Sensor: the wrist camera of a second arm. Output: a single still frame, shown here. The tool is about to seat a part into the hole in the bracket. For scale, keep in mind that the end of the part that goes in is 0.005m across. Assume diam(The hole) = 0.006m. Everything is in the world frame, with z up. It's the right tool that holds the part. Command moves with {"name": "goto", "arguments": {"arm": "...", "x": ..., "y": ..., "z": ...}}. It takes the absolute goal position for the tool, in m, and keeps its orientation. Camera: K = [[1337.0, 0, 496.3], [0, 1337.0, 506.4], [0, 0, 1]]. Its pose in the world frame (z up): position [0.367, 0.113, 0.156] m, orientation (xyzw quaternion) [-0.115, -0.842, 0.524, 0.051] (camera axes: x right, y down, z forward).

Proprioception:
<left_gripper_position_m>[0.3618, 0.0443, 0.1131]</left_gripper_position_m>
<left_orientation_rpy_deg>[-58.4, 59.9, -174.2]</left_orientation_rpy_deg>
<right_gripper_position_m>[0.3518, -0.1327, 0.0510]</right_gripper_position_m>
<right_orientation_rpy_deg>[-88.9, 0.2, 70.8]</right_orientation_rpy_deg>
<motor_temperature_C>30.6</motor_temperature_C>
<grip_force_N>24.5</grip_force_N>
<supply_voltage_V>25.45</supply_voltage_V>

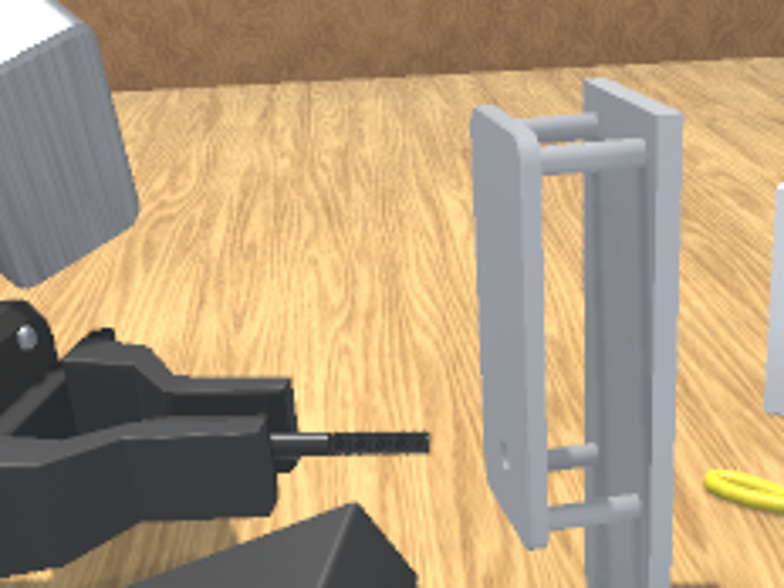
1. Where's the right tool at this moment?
[0.3518, -0.1327, 0.0510]

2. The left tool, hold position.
{"name": "goto", "arguments": {"arm": "left", "x": 0.3618, "y": 0.0443, "z": 0.1131}}
